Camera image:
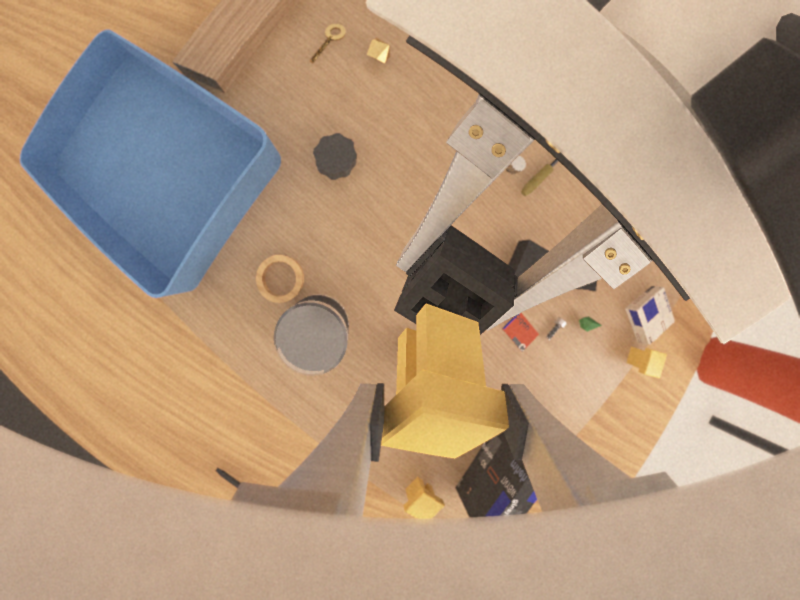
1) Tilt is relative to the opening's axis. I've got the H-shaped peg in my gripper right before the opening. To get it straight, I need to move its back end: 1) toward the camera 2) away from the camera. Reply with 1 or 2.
1
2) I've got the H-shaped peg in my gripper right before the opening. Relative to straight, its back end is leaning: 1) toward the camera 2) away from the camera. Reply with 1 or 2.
2
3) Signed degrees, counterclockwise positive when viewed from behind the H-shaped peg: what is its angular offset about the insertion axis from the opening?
+3
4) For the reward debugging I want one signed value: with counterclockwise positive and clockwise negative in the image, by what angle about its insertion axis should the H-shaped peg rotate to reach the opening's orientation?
-3°
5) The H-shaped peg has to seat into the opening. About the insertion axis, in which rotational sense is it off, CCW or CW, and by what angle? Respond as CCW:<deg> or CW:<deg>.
CCW:3
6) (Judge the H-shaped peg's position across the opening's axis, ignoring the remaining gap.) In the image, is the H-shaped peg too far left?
Yes
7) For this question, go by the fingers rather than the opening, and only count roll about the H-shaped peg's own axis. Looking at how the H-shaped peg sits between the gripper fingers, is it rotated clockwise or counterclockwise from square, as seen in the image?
Clockwise
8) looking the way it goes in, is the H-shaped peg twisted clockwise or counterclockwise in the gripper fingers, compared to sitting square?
clockwise
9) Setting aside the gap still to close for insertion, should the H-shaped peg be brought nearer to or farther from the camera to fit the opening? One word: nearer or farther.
nearer
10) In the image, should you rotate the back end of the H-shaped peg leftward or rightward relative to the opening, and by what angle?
Leftward, 13°
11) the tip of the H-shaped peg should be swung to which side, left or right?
right
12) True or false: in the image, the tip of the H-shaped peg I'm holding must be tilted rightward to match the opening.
True
